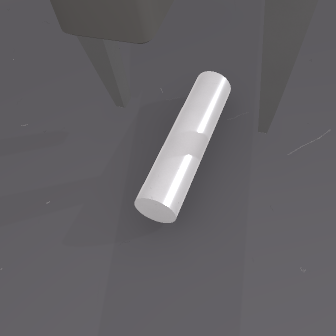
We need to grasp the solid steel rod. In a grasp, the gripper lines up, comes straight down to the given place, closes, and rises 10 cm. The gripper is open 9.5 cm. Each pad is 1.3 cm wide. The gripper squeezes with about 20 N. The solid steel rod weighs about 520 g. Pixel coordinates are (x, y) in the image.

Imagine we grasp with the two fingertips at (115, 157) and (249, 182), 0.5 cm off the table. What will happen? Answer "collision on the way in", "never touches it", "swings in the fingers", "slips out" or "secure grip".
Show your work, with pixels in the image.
Way in: clear.
The fingers overlap it by 2.2 cm from their tips.
Width at the pads: 2.7 cm
Once gripped, the pads press on it head-on.
Weight: about 520 g
Center of mass: (187, 140), 1.9 cm horizontally from the middle of where it's gripped
The pads can hold that.
Answer: secure grip
